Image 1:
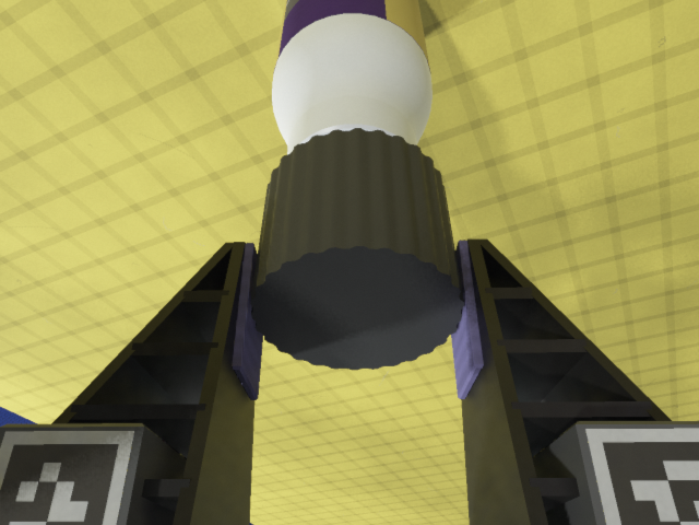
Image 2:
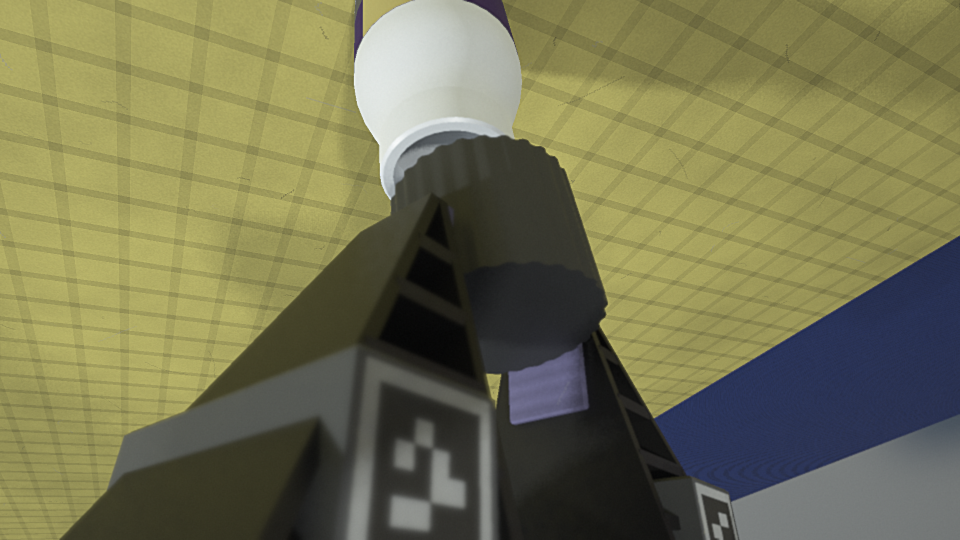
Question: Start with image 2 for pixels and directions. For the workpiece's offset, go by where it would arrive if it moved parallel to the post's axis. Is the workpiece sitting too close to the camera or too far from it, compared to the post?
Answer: Too close

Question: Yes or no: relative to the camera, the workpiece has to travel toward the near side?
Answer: No

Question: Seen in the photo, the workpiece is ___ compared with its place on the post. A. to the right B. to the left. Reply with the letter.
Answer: A
